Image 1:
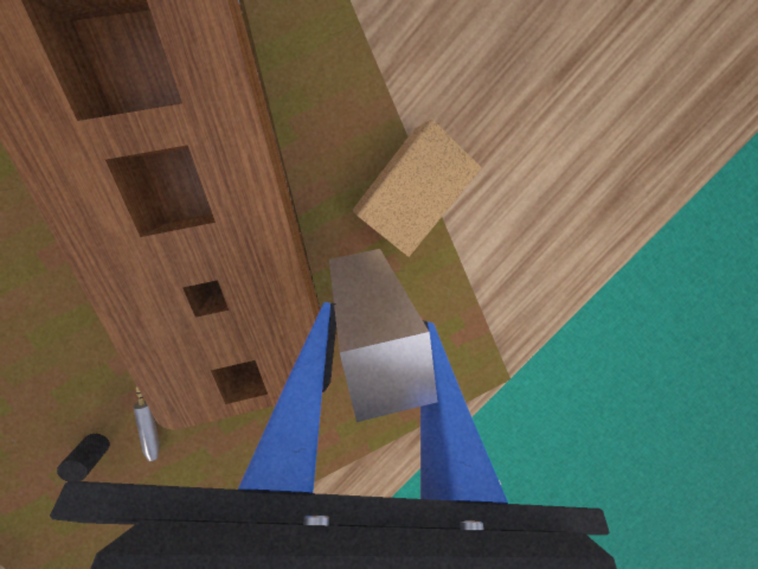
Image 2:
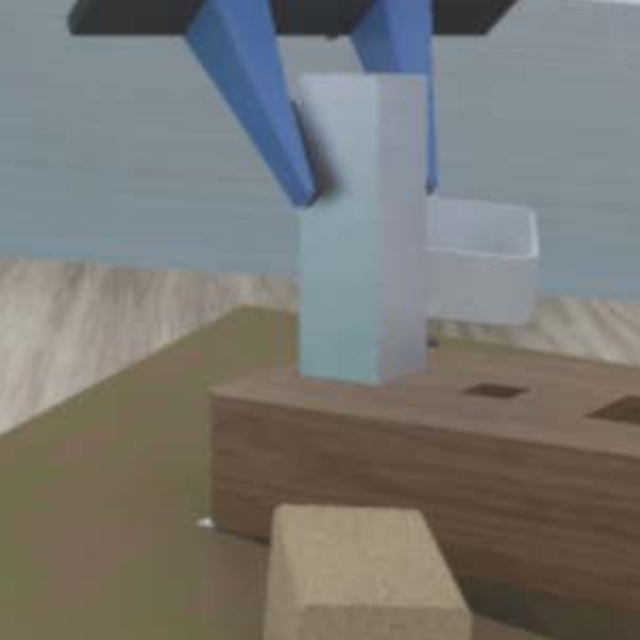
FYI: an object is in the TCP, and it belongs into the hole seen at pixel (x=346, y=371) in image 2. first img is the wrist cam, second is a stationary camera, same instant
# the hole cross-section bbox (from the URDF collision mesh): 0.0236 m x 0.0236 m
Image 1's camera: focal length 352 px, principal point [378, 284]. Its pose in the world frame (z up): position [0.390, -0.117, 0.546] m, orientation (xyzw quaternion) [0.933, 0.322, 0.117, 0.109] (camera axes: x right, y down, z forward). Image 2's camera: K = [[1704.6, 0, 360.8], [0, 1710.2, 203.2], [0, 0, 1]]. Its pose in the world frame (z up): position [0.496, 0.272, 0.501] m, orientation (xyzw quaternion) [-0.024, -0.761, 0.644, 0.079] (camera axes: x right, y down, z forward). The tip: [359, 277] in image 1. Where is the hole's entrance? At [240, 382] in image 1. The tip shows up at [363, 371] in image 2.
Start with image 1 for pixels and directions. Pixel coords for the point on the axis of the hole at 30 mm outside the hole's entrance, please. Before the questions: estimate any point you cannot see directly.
[227, 422]

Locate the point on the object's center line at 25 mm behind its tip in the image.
[366, 300]

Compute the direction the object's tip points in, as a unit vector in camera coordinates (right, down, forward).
[-0.16, -0.38, 0.91]

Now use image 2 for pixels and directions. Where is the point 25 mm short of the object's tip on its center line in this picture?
[363, 273]

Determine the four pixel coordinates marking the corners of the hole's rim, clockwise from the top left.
[292, 374], [334, 361], [398, 369], [357, 382]

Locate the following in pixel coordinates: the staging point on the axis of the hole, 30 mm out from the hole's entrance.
[346, 274]

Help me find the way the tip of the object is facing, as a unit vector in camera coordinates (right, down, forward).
[0.00, 0.99, 0.10]

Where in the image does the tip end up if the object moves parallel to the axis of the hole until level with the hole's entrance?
[363, 444]

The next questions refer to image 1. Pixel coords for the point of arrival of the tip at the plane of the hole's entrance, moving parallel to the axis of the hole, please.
[355, 264]

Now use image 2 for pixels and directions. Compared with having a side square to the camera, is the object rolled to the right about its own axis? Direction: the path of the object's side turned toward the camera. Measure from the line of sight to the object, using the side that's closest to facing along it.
No

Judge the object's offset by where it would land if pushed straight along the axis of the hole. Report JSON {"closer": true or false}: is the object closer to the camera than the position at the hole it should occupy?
{"closer": true}

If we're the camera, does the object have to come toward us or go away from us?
away from us

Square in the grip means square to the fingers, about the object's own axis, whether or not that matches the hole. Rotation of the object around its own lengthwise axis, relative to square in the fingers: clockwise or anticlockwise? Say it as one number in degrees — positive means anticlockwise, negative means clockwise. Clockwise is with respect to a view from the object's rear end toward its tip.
25.6
